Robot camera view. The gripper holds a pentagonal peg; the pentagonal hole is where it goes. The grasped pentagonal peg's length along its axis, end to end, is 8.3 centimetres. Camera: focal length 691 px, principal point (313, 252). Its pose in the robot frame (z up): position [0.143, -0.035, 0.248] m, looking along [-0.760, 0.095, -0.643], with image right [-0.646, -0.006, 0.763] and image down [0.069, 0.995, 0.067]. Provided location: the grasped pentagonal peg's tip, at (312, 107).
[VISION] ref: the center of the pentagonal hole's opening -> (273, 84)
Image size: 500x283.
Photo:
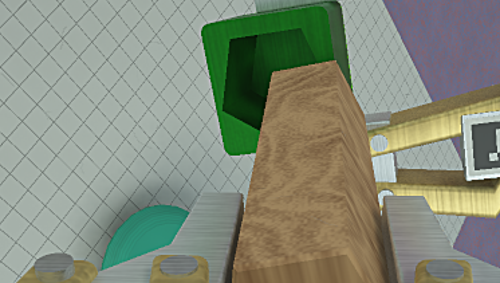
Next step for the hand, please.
Swing the pentagonal peg's tail end 7° left and 9° up in the image, pivoting on its tip. Move the pentagonal peg 9 mm left and 4 mm up in the image. Then guide it straight in.
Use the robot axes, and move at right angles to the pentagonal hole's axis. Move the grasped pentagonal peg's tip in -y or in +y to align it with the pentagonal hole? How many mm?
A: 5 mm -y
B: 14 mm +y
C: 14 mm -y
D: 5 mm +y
A
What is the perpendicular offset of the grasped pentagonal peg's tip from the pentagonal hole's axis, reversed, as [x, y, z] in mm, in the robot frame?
[6.2, -4.6, -7.1]
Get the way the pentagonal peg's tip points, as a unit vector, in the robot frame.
[-0.69, -0.43, -0.58]
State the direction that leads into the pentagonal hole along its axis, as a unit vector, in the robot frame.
[-0.81, -0.28, -0.52]
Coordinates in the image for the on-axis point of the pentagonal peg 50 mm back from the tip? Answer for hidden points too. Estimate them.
(309, 206)
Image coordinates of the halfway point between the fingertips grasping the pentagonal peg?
(312, 232)
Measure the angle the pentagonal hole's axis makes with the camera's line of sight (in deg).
13°
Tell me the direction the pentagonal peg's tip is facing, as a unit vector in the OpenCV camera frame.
[0.01, -0.51, 0.86]
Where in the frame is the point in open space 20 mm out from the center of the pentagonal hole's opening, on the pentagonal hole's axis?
(256, 98)
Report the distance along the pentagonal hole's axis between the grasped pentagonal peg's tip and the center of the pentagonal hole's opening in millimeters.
Unclear from nearly end-on: roughly 0 to 7 mm. A side view would settle it.
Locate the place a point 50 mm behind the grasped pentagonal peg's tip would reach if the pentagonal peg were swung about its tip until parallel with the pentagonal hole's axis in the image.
(272, 162)
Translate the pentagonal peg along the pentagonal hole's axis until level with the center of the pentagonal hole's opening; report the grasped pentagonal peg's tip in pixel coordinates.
(314, 104)
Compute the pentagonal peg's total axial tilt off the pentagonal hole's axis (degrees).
11°
